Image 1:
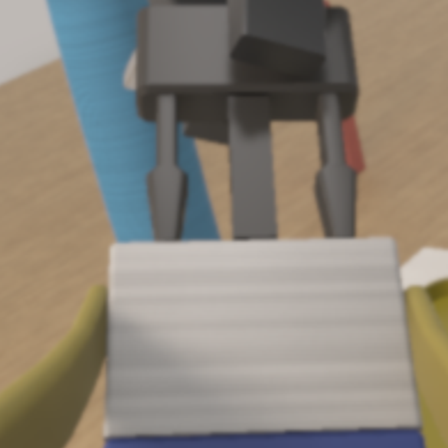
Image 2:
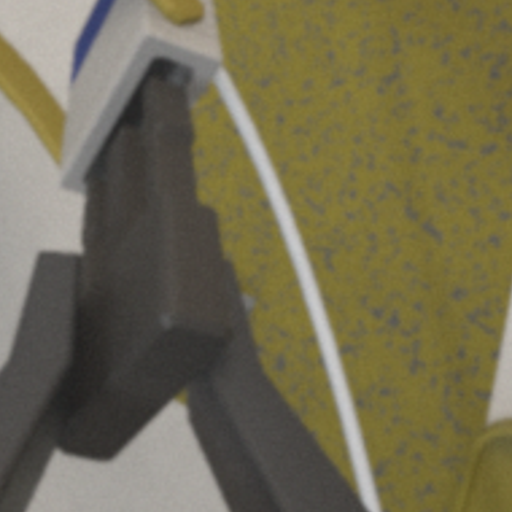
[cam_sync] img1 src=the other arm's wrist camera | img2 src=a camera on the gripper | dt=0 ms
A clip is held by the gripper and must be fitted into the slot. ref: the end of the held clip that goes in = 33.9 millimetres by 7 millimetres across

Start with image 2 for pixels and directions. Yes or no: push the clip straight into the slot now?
Yes. It's lined up and straight, so push it straight in.

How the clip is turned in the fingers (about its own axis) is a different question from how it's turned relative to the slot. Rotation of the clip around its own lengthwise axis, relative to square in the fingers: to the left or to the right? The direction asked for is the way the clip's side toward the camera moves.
right
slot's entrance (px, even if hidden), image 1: (252, 265)
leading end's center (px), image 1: (255, 250)
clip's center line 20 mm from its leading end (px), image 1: (249, 147)
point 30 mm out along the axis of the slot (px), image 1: (244, 111)
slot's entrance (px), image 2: (134, 129)
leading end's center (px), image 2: (133, 140)
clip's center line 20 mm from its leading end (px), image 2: (133, 227)
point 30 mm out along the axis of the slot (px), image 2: (135, 264)
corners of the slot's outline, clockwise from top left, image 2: (154, 53), (198, 69), (117, 194), (78, 182)
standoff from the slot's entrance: 2.5 mm
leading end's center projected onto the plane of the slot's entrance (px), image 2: (133, 131)
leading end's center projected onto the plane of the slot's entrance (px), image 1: (256, 265)
